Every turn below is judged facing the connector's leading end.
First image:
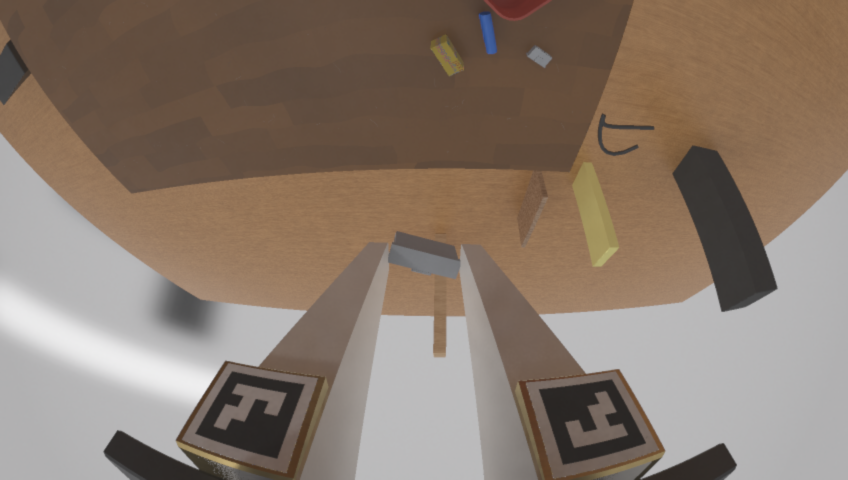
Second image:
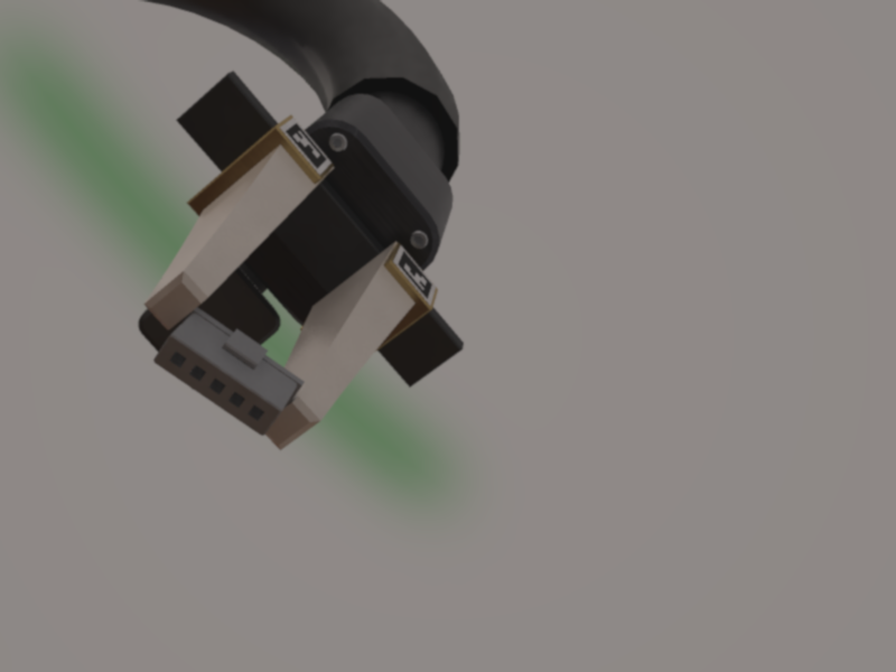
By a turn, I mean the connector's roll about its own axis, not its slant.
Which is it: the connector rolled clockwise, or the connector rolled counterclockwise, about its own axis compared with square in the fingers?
counterclockwise

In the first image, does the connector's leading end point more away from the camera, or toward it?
away

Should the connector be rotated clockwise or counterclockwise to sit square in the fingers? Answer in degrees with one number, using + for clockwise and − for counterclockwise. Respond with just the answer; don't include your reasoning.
+15
